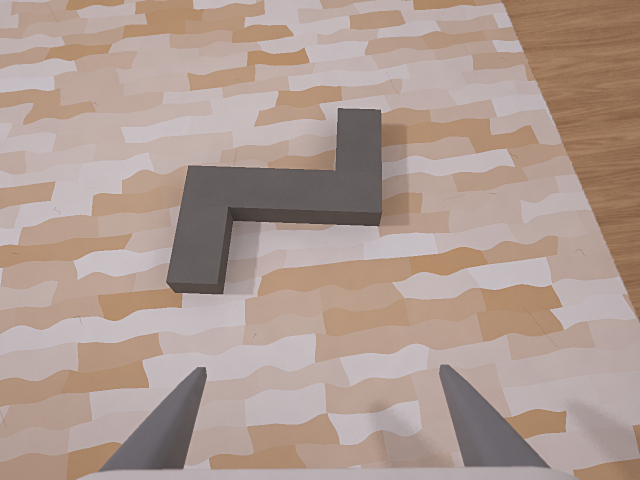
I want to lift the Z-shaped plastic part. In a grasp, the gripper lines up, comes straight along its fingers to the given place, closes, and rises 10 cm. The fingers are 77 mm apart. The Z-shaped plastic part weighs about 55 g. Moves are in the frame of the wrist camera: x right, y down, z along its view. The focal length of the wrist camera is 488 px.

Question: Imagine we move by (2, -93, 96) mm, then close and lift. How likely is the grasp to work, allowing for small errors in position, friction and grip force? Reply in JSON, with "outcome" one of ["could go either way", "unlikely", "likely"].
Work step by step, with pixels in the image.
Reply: Open fingertips: (252, 146) and (399, 144)
Their height above the table: 12 mm
Way in: clear.
The fingers overlap it by 7 mm from their tips.
Width at the pads: 23 mm
Once gripped, the pads press on it head-on.
Weight: about 55 g
Center of mass: (283, 195)
The pads can hold that.
Answer: {"outcome": "likely"}
